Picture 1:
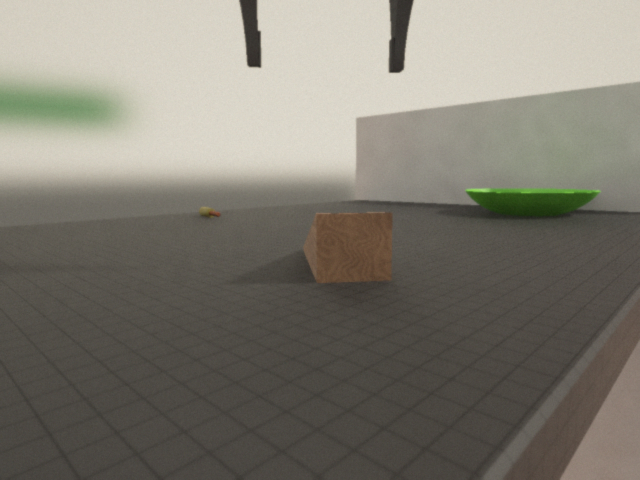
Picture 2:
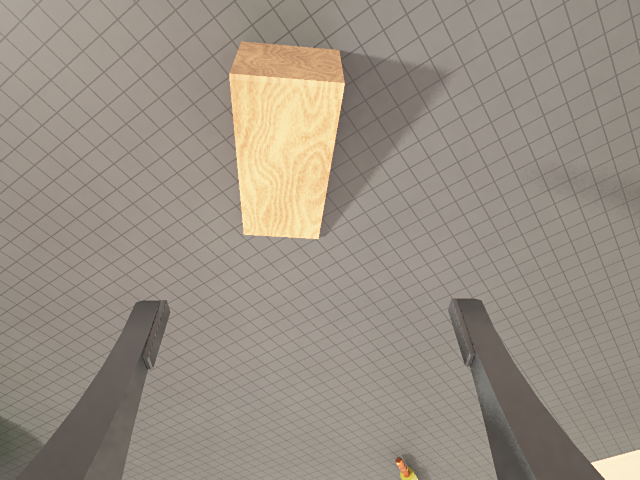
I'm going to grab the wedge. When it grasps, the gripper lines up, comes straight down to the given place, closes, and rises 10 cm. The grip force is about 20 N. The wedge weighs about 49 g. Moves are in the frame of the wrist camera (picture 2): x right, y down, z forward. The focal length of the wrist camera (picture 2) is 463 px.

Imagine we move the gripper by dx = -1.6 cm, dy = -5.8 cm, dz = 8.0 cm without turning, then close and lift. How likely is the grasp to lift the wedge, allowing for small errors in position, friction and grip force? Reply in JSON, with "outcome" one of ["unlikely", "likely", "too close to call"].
{"outcome": "likely"}
